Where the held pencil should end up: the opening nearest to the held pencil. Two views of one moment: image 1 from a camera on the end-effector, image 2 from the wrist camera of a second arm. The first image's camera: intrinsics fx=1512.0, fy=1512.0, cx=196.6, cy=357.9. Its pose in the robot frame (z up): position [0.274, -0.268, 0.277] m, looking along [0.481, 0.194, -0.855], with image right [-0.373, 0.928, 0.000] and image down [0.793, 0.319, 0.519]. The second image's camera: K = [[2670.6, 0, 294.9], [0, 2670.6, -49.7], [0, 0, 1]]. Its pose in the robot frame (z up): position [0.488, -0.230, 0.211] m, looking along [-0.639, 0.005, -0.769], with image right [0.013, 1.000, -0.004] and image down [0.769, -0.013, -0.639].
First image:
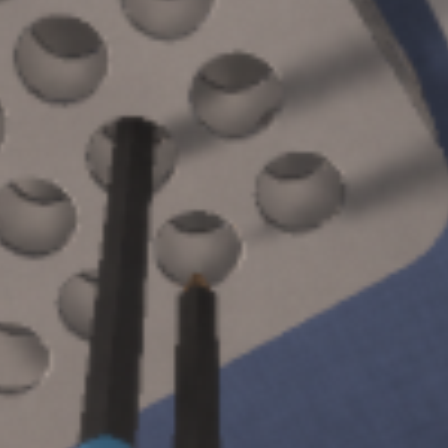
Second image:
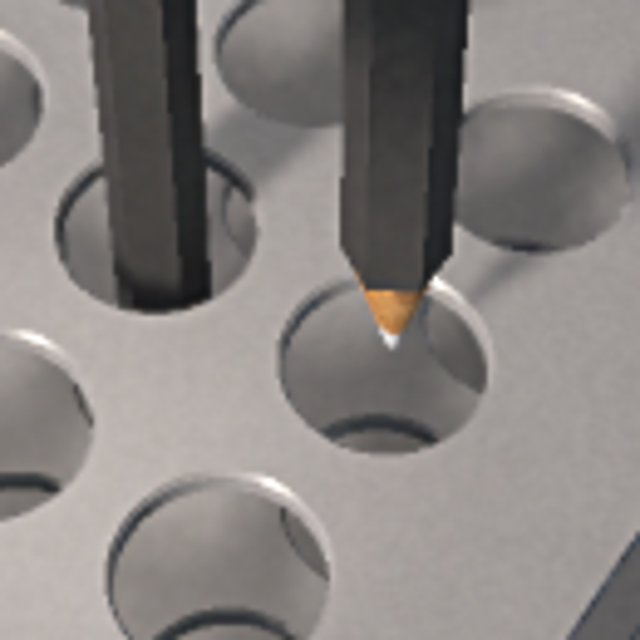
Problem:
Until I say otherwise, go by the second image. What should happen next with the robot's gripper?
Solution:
It's lined up and straight, so guide it straight in.
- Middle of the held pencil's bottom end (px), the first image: [197, 270]
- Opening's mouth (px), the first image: [198, 250]
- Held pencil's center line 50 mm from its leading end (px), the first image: [197, 432]
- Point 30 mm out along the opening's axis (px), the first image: [199, 338]
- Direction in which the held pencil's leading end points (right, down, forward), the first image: [0.00, -0.52, 0.86]
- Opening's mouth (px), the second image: [385, 358]
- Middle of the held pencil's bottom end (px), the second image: [392, 342]
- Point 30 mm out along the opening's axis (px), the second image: [395, 115]
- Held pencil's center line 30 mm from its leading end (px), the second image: [402, 89]
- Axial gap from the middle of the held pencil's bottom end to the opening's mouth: 4.7 mm
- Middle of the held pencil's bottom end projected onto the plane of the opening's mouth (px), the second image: [390, 376]
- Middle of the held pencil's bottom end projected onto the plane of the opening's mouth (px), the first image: [197, 258]
